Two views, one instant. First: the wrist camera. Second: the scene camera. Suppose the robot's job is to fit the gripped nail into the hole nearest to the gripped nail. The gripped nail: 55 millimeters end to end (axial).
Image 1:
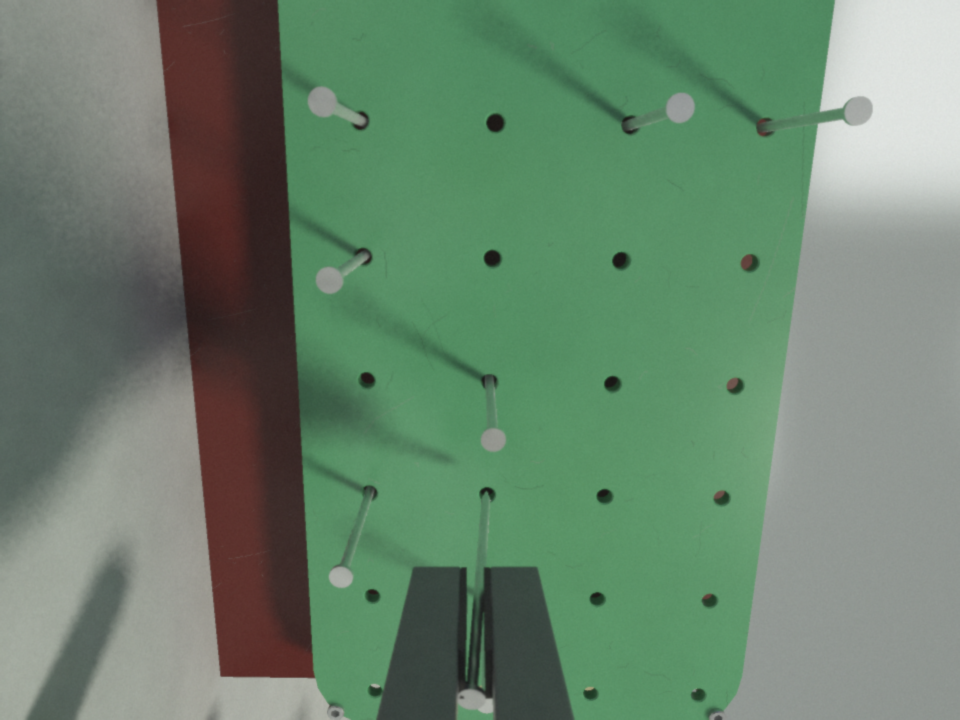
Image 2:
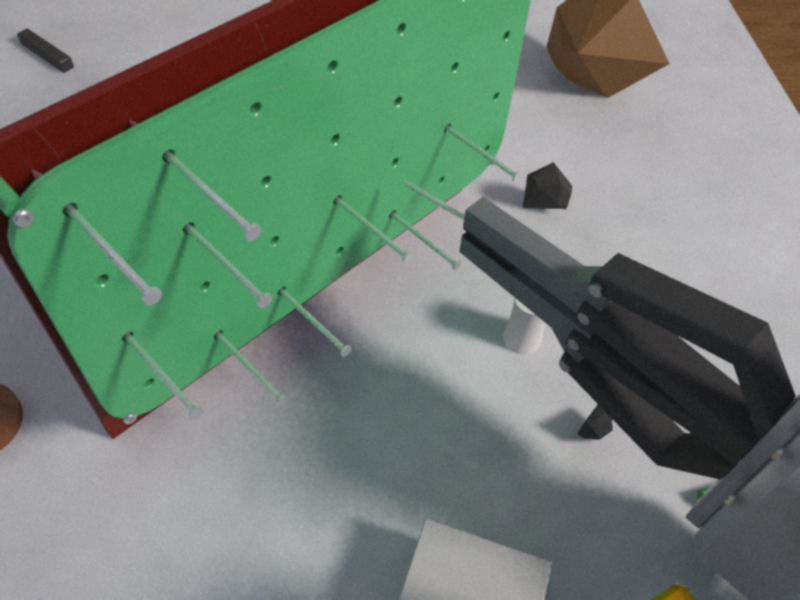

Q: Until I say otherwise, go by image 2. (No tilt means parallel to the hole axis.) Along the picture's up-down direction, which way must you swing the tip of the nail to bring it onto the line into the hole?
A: Upward
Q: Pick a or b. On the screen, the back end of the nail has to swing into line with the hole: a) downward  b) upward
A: a
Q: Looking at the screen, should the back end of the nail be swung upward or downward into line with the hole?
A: downward
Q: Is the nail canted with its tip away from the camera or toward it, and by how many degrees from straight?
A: Tip toward the camera, 8°
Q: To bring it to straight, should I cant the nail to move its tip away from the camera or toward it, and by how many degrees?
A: Tip away from the camera, 8°
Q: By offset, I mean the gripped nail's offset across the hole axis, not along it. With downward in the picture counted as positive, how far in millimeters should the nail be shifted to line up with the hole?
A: -3.9 mm
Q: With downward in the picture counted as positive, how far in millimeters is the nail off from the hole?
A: +3.9 mm
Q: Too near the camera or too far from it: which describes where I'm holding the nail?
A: Too near the camera.
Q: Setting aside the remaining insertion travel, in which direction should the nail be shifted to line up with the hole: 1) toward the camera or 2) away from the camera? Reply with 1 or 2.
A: 2
